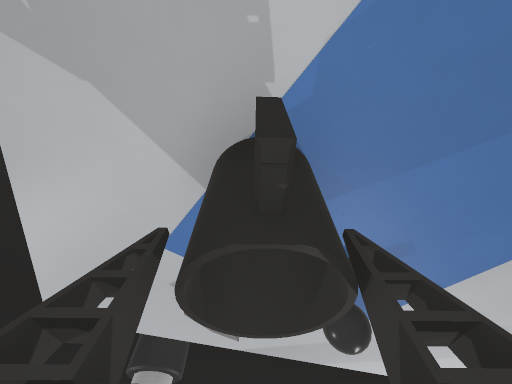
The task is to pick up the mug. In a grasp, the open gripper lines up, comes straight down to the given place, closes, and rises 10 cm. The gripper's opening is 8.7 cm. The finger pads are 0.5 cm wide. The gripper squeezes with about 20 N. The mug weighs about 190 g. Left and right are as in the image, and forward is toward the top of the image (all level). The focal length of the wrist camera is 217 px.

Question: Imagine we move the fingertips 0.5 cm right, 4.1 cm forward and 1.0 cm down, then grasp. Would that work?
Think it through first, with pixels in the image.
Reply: Open fingertips: [164, 145] and [369, 146]
Their height above the table: 4.5 cm
Way in: clear.
The fingers overlap it by 2.8 cm from their tips.
Width at the pads: 1.1 cm
Once gripped, the pads press on it head-on.
Weight: about 190 g
Center of mass: [263, 211], 4.3 cm horizontally from the middle of where it's gripped
The pads can hold that.
Answer: Yes

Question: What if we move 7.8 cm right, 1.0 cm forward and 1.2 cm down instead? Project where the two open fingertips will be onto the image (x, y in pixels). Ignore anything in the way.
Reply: [323, 200] and [493, 201]

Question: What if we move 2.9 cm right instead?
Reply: [226, 231] and [401, 232]

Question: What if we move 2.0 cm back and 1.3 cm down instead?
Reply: [183, 238] and [328, 239]
